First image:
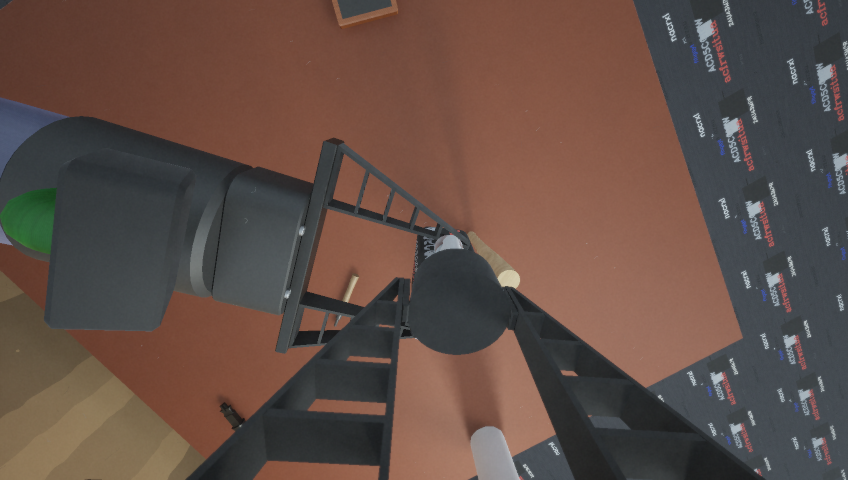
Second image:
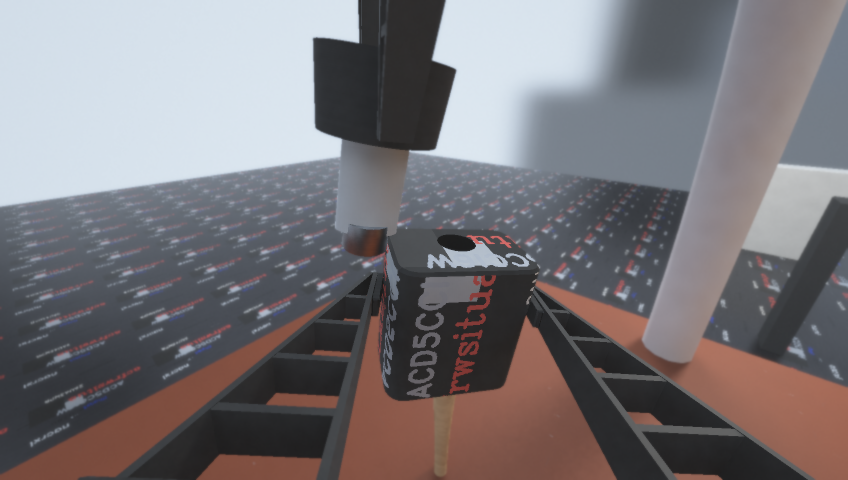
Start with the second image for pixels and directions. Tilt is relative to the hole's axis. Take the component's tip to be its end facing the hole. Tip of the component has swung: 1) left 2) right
1
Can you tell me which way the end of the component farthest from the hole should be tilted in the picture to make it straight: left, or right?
Left
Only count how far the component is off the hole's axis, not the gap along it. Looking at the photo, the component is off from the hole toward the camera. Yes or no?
Yes
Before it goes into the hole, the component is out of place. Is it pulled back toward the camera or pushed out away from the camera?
Pulled back
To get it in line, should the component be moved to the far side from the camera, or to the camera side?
To the far side from the camera, 15 mm.
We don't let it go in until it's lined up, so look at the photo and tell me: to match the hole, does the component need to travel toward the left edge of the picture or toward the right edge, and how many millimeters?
Toward the right edge, 29 mm
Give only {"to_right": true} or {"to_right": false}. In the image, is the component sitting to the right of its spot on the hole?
{"to_right": false}
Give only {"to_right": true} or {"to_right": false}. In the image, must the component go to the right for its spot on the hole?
{"to_right": true}
